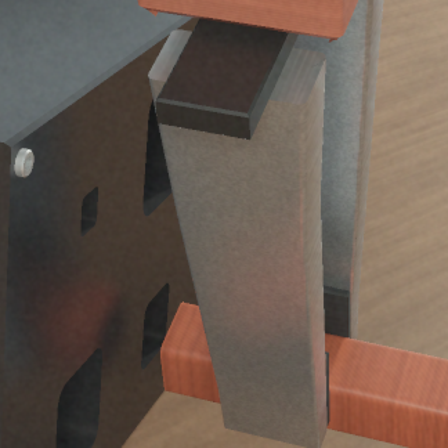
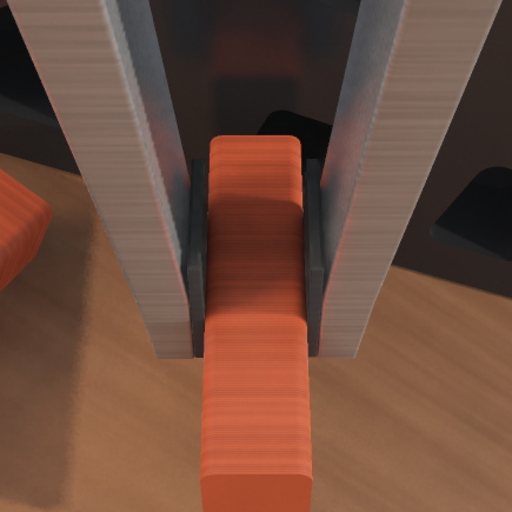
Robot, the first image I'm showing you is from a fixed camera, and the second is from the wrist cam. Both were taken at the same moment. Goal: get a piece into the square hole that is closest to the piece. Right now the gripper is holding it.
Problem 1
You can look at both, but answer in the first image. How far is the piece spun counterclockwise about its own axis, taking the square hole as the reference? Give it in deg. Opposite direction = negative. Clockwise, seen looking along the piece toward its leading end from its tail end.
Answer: 23.7
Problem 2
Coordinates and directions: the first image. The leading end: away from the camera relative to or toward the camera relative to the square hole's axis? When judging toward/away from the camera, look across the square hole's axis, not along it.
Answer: toward
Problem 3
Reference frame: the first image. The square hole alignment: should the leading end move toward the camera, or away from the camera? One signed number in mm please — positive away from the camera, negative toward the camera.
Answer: 8.3
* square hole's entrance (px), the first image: (155, 325)
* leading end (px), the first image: (174, 346)
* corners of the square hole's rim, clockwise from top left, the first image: (170, 278), (165, 343), (140, 373), (144, 307)
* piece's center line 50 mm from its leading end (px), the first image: (372, 391)
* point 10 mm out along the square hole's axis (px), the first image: (192, 334)
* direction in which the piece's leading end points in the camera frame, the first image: [-0.94, -0.17, 0.29]
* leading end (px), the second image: (255, 167)
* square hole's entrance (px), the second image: (296, 151)
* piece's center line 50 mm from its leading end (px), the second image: (255, 387)
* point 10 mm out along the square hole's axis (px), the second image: (297, 188)
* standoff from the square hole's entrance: 8.2 mm
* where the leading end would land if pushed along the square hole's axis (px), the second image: (255, 136)
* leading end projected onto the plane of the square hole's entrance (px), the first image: (142, 339)
